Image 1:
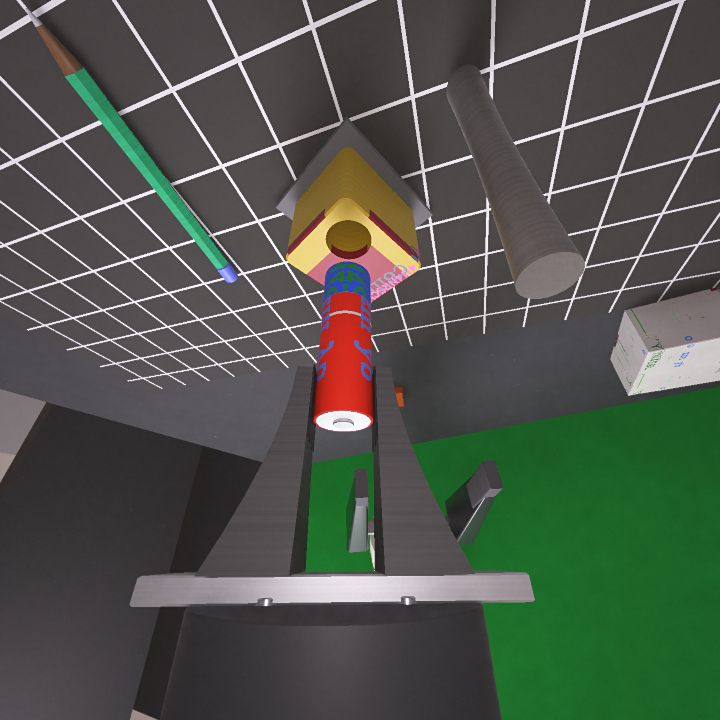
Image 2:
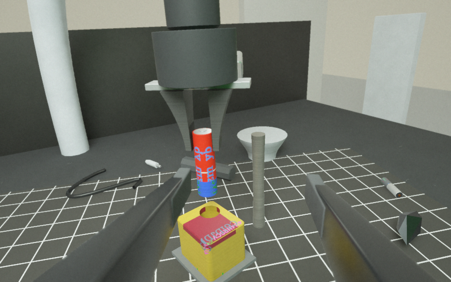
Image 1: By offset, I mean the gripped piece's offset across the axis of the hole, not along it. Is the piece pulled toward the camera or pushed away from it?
pushed

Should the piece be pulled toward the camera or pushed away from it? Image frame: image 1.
pulled

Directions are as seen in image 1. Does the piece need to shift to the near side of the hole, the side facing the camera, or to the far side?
near
